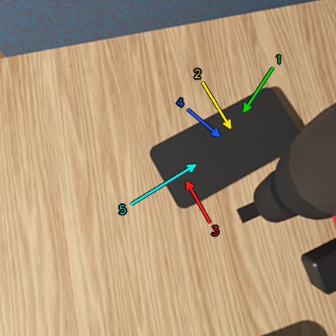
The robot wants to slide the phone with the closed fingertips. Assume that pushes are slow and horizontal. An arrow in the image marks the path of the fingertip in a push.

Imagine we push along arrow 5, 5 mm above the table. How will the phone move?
It slides along with almost no turn.

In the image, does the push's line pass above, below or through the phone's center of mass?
Through it

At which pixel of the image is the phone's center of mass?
(226, 146)

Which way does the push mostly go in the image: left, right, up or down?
right

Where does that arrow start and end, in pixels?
From (131, 204) to (194, 165)
